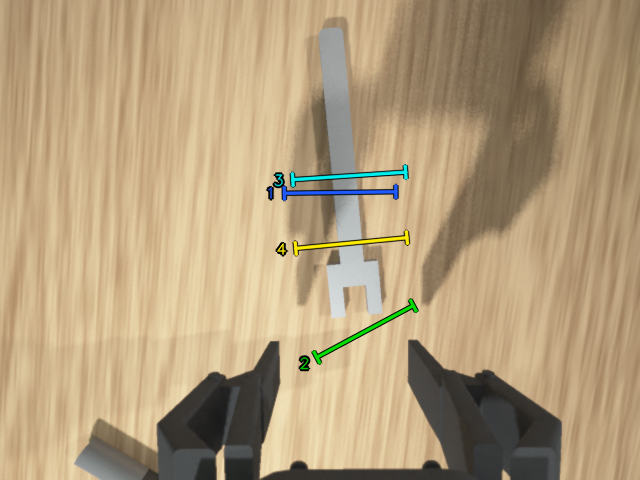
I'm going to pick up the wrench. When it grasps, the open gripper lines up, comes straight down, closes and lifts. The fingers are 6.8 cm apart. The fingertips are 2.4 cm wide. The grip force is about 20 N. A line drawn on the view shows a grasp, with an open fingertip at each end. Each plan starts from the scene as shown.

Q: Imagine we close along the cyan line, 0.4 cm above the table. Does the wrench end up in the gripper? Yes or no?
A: Yes

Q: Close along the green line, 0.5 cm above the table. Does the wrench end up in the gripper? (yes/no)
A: no
